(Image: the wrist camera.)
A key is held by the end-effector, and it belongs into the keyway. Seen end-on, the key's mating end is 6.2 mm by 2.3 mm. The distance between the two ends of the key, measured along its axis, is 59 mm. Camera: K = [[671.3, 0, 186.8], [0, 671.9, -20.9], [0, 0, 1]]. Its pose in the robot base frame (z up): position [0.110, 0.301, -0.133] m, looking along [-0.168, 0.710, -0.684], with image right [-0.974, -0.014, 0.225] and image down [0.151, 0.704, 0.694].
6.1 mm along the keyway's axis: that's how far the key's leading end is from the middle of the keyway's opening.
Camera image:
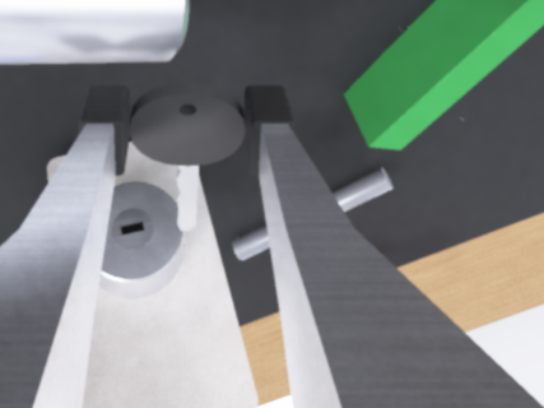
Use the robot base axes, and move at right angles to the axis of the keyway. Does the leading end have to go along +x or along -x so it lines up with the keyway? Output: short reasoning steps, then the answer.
Move right ≈ -14.7 mm, along [-0.99, -0.02, 0.11]
Move farther from the camera ≈ 4.2 mm, along [-0.11, 0.00, -0.99]
x: -14.7 × -0.99 + 4.2 × -0.11 = 14.1 mm
Final answer: +x
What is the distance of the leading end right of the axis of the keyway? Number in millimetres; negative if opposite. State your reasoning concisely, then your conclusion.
Leading end at [184, 227], keyway at [132, 228]
Gap along the axis ≈ 6.1 mm
Pushed straight in, it lands at [184, 236]
Its miss has a component of 51.3 px right
Scale that way ≈ 3.49 px/mm
Offset = 51.3 / 3.49 = 14.7 mm
Final answer: 14.7
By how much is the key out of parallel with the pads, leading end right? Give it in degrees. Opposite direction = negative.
-1
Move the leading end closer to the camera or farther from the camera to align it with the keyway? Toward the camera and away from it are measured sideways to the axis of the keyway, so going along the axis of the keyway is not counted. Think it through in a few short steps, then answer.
Leading end at [184, 227], keyway at [132, 228]
Gap along the axis ≈ 6.1 mm
Pushed straight in, it lands at [184, 236]
Its miss has a component of 14.2 px closer to the camera
Scale that way ≈ 3.39 px/mm
Offset = 14.2 / 3.39 = 4.2 mm
Final answer: Farther
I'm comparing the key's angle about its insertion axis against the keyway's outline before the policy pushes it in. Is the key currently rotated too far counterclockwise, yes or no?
No.
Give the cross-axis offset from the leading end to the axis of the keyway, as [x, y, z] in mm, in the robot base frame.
[14.2, 0.3, -5.7]
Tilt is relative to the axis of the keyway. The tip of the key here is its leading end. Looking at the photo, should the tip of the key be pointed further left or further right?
It should be pointed further right.
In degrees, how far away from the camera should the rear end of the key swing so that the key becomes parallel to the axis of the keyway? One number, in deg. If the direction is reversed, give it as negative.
-5
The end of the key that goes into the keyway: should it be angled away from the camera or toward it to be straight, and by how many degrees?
Away from the camera, 5°
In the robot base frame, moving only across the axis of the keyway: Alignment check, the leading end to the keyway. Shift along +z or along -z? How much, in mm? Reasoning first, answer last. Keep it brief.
Move right ≈ -14.7 mm, along [-0.99, -0.02, 0.11]
Move farther from the camera ≈ 4.2 mm, along [-0.11, 0.00, -0.99]
z: -14.7 × 0.11 + 4.2 × -0.99 = -5.8 mm
Final answer: 5.8 mm -z
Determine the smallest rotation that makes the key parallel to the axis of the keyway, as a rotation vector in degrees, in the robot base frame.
[-5, 0, 3]
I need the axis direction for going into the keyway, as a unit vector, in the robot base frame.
[-0.02, 1.00, 0.00]
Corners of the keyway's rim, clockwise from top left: [120, 226], [142, 221], [144, 230], [121, 235]
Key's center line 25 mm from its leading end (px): [185, 175]
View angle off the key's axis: 30 deg
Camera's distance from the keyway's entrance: 20.7 cm
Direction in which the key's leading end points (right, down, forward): [-0.02, 0.77, 0.64]
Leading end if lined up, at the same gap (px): [130, 219]
